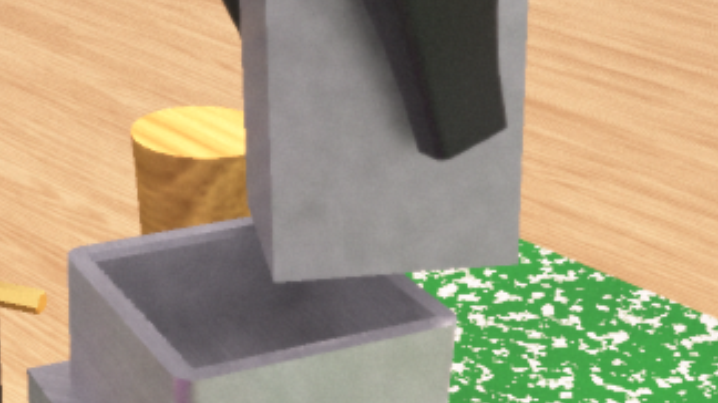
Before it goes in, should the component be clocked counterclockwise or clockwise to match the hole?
counterclockwise
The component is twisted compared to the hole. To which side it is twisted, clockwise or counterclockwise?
Clockwise
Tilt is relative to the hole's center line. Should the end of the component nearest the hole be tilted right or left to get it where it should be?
left
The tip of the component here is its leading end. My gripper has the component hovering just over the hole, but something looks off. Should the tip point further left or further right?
Further left.
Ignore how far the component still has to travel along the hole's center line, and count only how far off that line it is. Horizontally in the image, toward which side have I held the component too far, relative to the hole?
The right.
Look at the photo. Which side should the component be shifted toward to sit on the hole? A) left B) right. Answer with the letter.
A
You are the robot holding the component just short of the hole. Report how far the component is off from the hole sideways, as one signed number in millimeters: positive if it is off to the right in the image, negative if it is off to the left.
+16.4 mm
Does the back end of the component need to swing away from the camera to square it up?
No
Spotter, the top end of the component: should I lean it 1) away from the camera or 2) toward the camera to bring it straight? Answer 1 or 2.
2
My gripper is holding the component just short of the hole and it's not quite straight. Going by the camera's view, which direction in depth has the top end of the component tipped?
Away from the camera
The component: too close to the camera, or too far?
Too far
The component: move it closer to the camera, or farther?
Closer
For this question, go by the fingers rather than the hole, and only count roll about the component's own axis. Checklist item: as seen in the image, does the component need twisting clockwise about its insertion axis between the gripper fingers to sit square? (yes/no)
No
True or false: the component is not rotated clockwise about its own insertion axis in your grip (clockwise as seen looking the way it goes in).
False
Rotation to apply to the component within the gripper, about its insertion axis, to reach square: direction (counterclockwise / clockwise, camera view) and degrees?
counterclockwise, 20.2°
